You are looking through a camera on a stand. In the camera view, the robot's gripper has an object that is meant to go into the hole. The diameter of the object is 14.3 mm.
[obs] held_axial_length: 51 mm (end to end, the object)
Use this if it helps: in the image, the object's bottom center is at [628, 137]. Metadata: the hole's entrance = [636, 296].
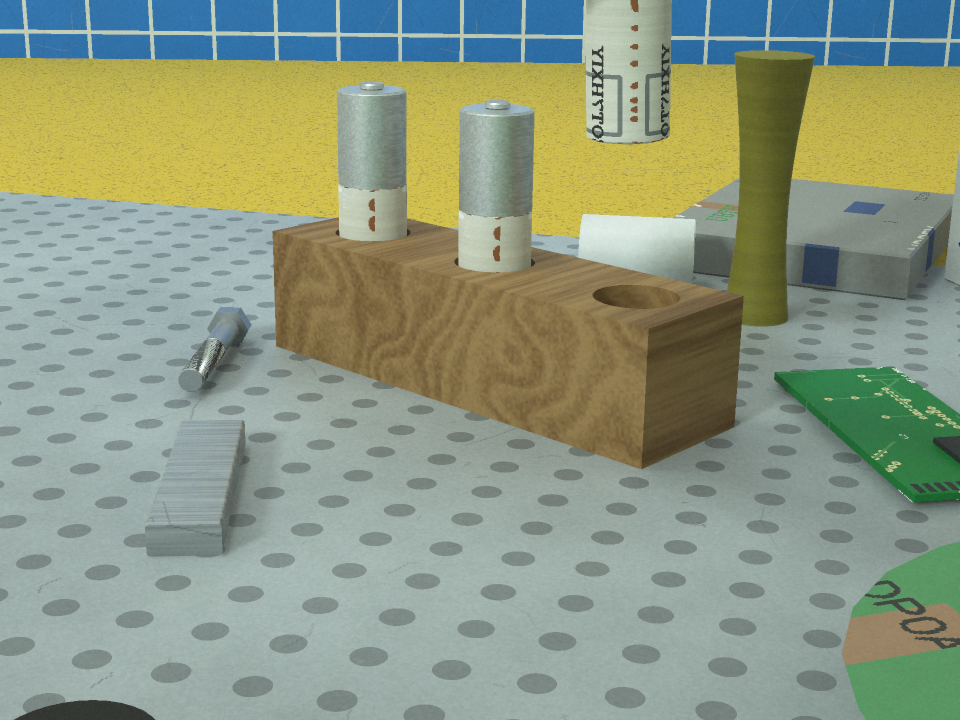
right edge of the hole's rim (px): [680, 298]
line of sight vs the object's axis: 80°
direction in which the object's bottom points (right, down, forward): [0.03, 0.95, 0.32]
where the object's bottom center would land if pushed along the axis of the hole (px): [620, 304]
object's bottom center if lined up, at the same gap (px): [644, 132]

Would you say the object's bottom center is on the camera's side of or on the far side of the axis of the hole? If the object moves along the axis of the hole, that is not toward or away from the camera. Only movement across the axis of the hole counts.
camera's side

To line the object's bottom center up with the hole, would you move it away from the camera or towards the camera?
away

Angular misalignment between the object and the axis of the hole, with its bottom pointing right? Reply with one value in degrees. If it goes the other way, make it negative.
+2

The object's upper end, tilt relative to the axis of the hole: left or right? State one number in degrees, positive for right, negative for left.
-2

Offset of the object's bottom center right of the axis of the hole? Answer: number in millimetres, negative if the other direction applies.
-2.7
